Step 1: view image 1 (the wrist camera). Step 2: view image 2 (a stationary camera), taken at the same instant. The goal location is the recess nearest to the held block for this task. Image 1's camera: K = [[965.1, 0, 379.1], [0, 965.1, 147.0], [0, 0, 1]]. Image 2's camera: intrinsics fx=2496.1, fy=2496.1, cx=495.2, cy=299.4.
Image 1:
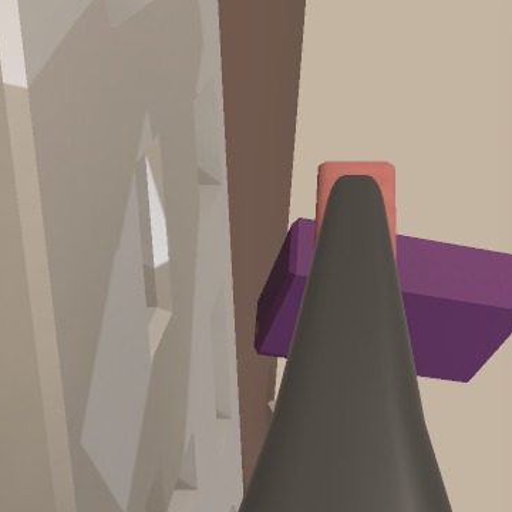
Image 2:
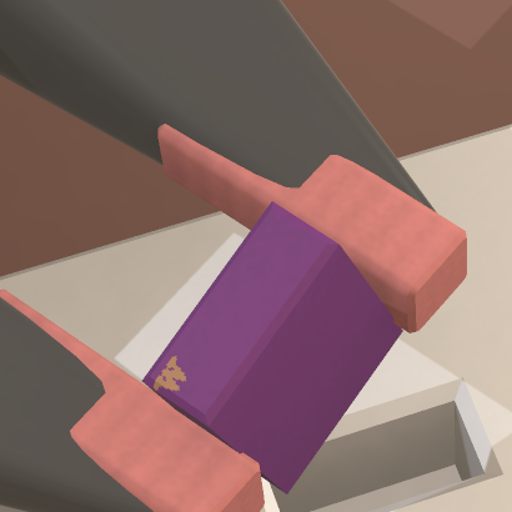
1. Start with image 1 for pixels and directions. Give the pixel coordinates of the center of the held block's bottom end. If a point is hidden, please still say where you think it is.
x=271, y=287
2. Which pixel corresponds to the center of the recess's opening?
x=155, y=244
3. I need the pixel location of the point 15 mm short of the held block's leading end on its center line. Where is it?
x=407, y=308
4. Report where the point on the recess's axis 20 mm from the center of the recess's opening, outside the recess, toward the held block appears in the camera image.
x=345, y=244
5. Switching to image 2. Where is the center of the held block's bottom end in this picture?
x=316, y=393
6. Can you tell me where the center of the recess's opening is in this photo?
x=372, y=461
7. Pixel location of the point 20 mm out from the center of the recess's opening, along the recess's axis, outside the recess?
x=365, y=350
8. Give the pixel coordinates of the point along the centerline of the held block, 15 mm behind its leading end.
x=273, y=347
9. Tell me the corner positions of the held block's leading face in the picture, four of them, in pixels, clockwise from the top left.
x=345, y=302, x=395, y=334, x=287, y=486, x=238, y=452
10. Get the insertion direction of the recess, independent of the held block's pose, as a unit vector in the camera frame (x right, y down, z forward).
[-0.01, 0.52, 0.85]
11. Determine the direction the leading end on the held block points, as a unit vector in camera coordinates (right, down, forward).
[0.17, 0.28, 0.94]
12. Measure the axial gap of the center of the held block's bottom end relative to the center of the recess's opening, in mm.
12.3 mm
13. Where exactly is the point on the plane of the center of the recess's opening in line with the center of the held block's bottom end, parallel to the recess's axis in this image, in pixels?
x=323, y=459
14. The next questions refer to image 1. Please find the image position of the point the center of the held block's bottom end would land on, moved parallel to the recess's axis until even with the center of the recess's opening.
x=154, y=287
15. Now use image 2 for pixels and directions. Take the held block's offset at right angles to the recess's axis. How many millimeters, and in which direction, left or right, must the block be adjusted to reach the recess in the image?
4.4 mm, right
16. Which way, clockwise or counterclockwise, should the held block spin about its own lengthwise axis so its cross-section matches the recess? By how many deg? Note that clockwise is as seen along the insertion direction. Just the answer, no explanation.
Clockwise, 33°
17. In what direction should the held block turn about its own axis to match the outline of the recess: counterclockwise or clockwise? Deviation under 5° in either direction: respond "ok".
Clockwise
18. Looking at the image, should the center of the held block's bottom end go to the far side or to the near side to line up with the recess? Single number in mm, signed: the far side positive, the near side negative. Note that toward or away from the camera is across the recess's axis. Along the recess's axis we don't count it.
-0.6
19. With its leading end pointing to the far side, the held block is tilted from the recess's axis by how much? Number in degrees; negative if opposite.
14
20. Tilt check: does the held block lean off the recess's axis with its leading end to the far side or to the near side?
Far side
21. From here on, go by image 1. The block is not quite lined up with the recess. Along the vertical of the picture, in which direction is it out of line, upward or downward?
Downward
